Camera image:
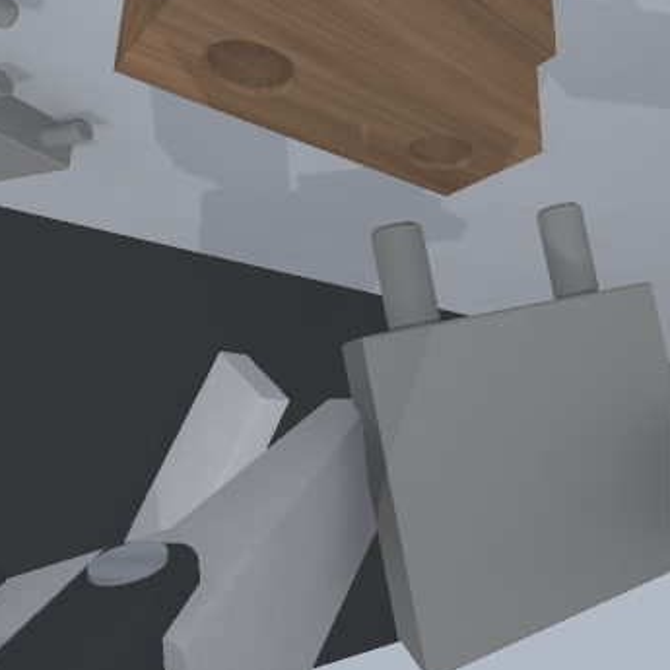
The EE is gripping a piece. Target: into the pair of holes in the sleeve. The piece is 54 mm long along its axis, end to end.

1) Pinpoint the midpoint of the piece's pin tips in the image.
(481, 216)
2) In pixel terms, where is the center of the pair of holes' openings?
(357, 117)
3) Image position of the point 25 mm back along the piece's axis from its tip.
(517, 388)
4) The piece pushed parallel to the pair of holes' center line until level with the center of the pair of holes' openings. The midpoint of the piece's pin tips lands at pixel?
(480, 185)
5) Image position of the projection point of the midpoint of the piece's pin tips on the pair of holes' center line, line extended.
(356, 156)
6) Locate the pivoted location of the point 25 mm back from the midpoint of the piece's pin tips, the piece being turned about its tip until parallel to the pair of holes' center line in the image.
(487, 391)
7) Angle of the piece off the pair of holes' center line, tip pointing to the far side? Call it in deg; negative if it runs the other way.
-11
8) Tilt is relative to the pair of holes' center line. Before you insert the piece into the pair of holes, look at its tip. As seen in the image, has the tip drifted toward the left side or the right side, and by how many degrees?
The left side, 11 degrees
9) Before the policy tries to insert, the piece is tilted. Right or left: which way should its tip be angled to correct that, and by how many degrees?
Right, 11 degrees
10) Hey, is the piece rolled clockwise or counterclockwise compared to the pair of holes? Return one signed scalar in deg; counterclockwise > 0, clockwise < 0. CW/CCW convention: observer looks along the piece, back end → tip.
25
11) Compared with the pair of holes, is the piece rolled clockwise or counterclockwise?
Counterclockwise
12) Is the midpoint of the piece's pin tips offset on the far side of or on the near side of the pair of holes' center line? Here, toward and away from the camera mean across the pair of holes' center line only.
Far side
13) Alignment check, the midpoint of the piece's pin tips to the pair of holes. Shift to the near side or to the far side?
Near side
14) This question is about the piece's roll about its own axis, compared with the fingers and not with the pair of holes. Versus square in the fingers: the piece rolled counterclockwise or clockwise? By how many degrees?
26 deg clockwise
